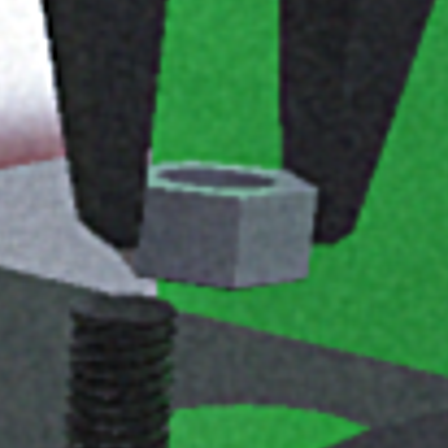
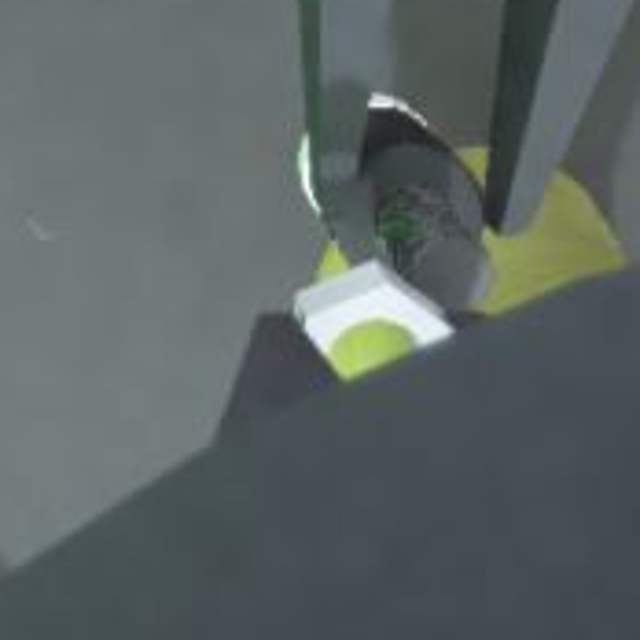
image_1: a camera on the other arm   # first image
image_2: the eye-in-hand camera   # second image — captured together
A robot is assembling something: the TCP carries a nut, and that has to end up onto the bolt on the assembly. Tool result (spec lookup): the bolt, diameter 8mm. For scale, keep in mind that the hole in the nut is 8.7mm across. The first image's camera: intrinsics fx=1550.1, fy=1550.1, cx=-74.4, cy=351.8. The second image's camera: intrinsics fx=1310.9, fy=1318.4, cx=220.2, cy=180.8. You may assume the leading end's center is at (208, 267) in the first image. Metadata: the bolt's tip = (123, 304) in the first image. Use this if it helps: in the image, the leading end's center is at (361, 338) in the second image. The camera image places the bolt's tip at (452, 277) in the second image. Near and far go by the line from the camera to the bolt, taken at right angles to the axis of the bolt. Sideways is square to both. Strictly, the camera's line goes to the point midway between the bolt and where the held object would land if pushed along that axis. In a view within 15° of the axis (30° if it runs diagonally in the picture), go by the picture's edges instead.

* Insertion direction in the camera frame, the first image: [-0.02, 0.96, 0.27]
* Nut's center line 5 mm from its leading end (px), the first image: (214, 202)
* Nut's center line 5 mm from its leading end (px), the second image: (371, 360)
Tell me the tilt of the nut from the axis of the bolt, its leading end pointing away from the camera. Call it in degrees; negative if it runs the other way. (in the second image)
1
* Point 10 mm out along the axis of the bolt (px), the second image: (481, 317)
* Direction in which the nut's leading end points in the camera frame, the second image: [-0.06, -0.24, 0.97]
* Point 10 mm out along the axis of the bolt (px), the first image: (131, 164)
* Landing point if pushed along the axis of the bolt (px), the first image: (207, 285)
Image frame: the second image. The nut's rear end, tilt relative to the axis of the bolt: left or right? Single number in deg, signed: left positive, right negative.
0
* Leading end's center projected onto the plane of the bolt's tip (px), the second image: (359, 333)
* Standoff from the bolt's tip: 1.3 mm
